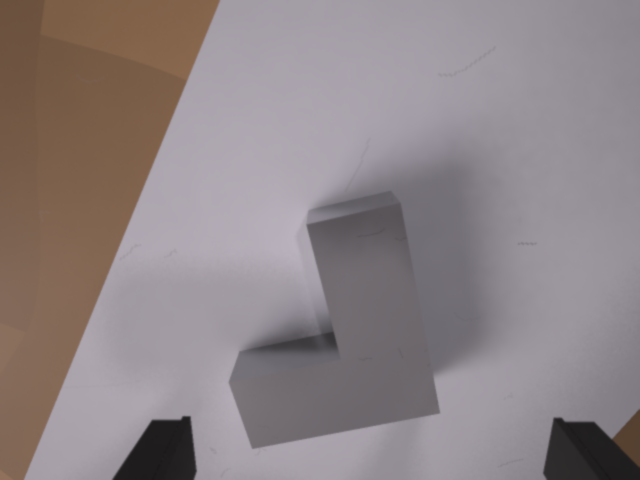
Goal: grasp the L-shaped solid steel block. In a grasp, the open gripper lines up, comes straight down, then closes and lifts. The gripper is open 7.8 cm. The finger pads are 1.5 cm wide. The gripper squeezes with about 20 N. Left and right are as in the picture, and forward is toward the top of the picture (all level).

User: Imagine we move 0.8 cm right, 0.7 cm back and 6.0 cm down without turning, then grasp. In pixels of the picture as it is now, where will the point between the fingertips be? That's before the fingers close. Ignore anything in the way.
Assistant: [373, 333]

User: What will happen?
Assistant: It's held firmly, and lifts cleanly.
